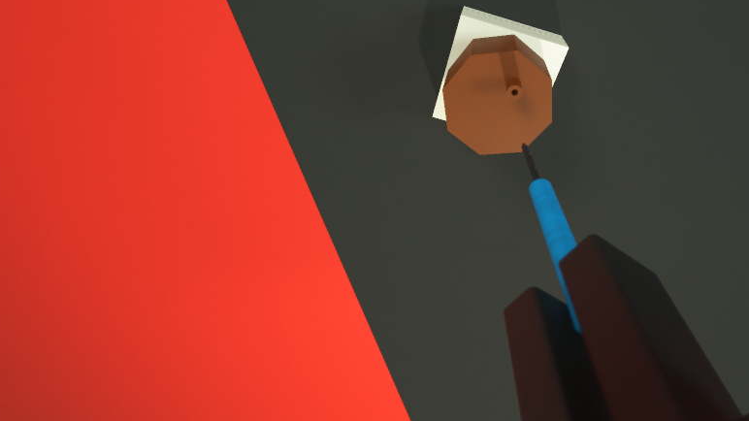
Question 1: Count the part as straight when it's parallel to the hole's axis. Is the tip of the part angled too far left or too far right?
Too far left
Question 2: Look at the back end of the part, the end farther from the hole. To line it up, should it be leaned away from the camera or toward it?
Toward it
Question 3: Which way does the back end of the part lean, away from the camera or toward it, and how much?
Away from the camera, 1.9 degrees.
